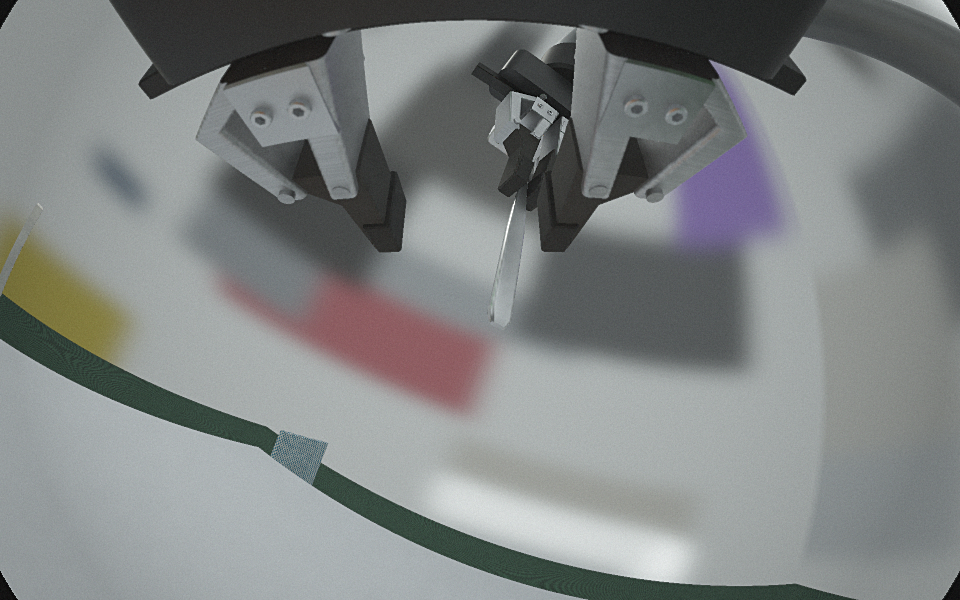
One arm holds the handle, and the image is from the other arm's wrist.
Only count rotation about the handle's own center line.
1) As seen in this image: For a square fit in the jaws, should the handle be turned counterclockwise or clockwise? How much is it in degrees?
counterclockwise, 0.2°
